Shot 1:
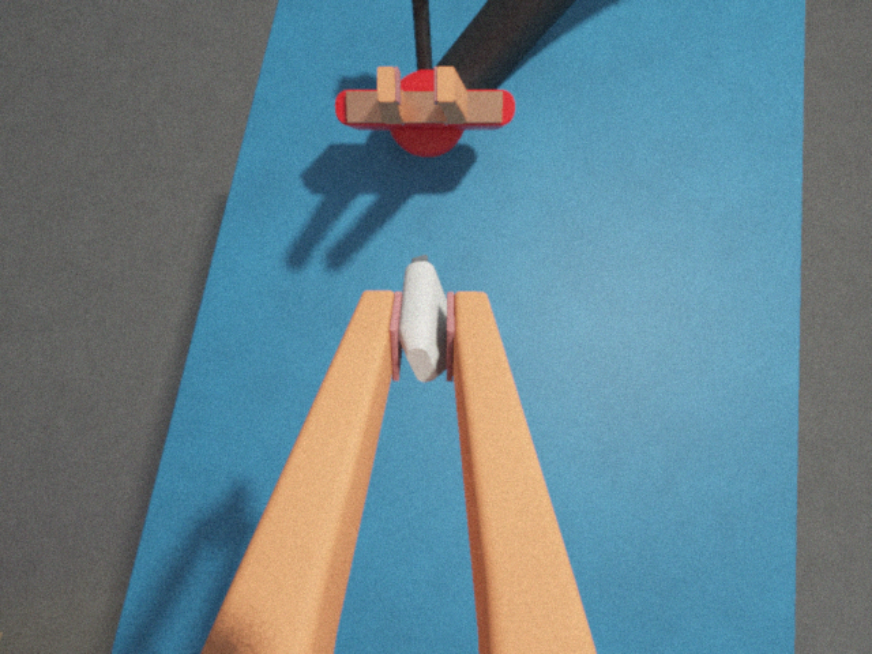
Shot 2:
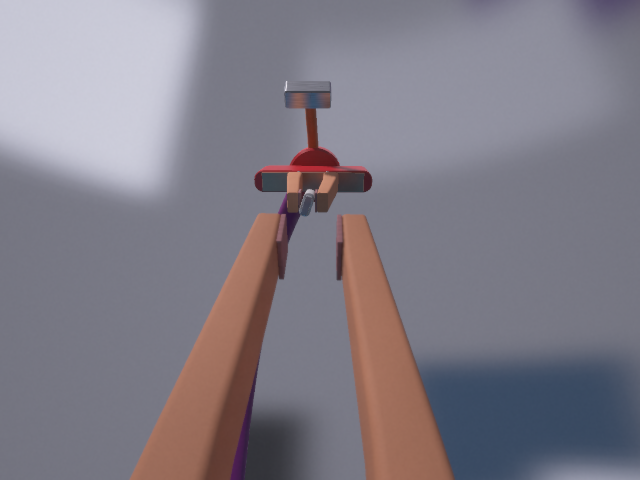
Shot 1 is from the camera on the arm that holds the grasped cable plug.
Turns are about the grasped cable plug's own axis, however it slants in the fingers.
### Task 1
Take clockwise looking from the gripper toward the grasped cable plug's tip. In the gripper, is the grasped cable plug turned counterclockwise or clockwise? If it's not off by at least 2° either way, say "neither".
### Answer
Counterclockwise
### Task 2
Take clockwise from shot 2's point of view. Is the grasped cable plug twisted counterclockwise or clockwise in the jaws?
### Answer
Clockwise
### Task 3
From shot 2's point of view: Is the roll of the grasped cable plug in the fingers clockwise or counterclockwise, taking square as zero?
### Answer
Clockwise
